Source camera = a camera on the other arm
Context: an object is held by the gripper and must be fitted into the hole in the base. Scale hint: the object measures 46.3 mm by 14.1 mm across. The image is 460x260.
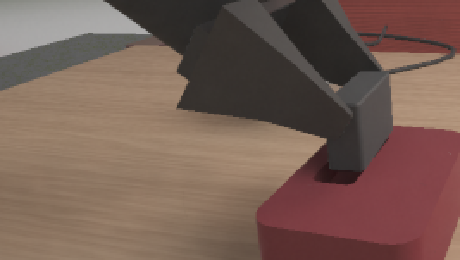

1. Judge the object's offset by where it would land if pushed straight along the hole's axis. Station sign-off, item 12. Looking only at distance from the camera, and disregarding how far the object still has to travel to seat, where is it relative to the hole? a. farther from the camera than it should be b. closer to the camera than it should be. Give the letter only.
a

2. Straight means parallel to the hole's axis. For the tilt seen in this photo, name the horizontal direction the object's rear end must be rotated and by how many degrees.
Right, 2°

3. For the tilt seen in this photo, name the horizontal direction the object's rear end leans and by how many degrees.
Left, 2°

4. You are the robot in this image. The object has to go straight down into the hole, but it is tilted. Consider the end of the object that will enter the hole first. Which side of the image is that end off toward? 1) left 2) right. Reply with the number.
2

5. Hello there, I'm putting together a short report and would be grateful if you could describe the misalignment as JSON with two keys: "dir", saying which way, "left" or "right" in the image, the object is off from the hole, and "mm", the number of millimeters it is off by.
{"dir": "right", "mm": 4}
